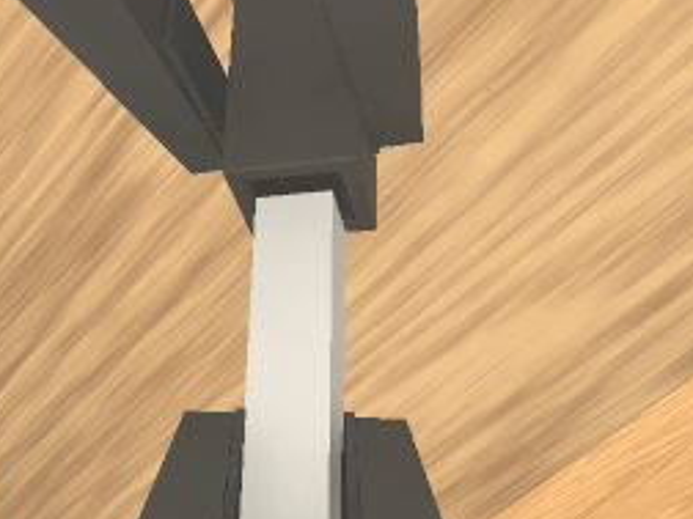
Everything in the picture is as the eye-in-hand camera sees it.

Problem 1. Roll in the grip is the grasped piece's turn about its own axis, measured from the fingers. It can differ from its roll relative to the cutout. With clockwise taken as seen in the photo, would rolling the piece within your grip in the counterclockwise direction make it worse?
Yes
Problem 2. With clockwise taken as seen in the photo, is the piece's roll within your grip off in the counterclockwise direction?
Yes
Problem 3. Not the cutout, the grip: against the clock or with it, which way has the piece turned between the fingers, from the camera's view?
against
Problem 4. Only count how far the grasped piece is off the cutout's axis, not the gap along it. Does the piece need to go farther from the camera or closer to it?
Closer to the camera, by 2.7 mm.
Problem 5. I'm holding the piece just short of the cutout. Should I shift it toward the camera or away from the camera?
I should shift it toward the camera.
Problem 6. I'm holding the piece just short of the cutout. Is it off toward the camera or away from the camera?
It's off away from the camera.
